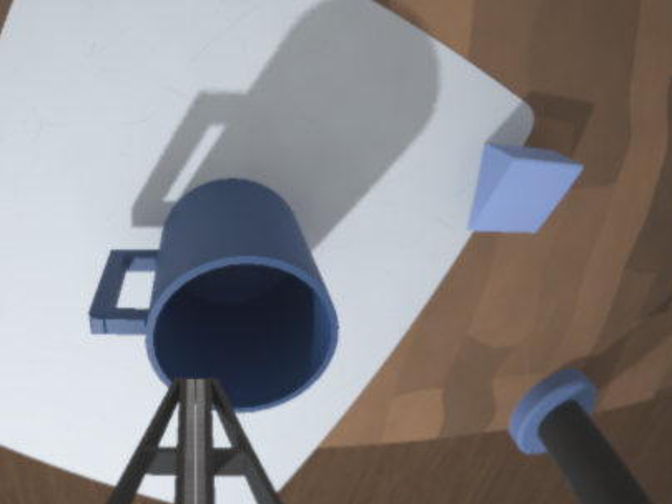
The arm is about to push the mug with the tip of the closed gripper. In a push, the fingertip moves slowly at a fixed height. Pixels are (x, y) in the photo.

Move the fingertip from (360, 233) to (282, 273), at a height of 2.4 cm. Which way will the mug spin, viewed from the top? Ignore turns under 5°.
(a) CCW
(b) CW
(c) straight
b
